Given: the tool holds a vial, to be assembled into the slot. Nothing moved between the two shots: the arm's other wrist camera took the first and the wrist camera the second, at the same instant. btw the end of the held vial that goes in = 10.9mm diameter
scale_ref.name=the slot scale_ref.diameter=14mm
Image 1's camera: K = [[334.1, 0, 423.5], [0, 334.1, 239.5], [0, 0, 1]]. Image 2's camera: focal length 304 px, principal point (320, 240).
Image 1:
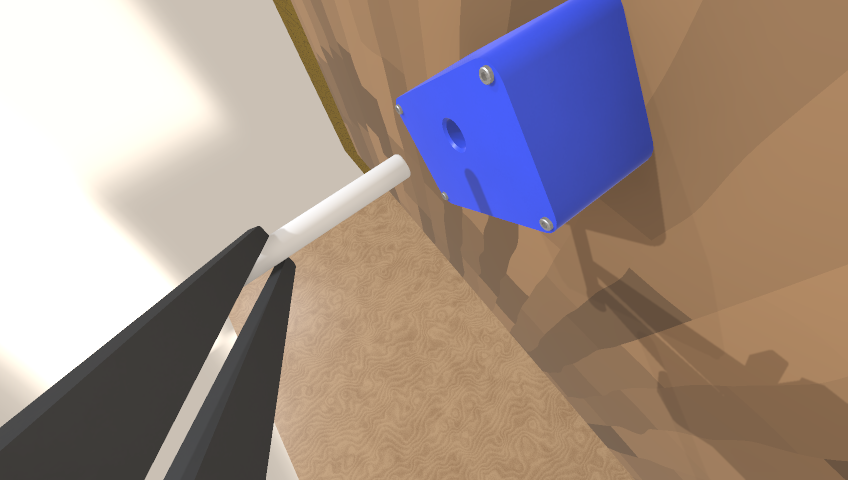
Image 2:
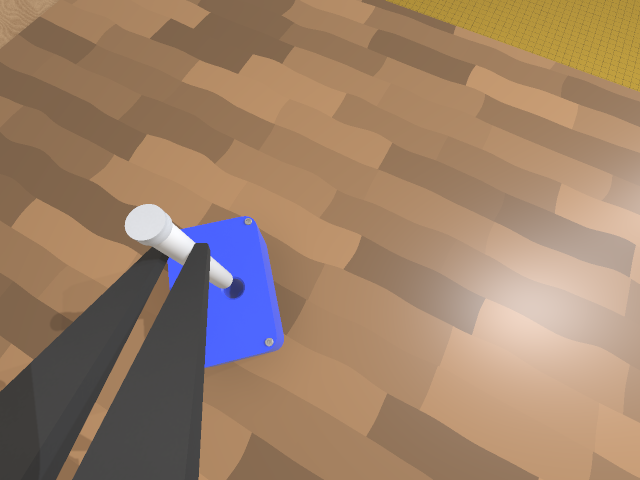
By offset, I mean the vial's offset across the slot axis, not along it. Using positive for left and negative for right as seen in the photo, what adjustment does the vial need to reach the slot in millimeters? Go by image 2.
+1.2 mm
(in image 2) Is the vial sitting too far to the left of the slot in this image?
No
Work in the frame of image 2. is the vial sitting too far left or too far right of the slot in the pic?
too far right
